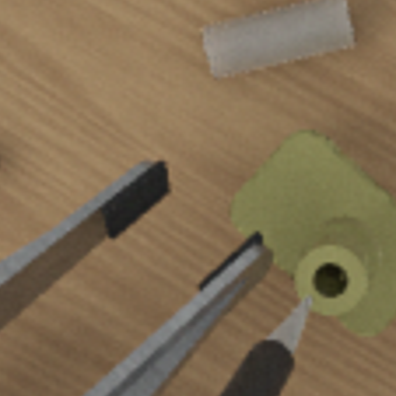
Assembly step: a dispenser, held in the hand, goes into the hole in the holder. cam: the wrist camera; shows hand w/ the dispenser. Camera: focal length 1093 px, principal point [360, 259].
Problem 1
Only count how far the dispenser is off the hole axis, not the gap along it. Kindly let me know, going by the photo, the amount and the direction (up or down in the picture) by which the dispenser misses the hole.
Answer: Down, 2 mm

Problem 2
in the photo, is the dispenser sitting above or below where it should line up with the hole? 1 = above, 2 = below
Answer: 2

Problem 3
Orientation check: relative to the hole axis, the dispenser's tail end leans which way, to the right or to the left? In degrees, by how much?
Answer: Left, 8°

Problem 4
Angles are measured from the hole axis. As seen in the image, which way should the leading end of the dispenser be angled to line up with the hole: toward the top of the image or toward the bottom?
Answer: bottom

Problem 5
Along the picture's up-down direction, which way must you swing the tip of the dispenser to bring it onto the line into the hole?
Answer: Downward

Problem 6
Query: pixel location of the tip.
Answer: [309, 298]

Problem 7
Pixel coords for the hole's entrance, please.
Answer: [330, 280]

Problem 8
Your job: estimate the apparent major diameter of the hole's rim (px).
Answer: 36 px

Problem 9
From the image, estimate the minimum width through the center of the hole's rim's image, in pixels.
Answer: 35 px

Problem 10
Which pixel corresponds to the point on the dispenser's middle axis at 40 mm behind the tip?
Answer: [252, 390]

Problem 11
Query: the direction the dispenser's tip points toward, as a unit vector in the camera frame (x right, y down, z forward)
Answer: [0.17, -0.32, 0.93]

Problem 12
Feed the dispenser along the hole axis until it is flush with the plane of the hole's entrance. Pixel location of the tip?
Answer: [315, 289]
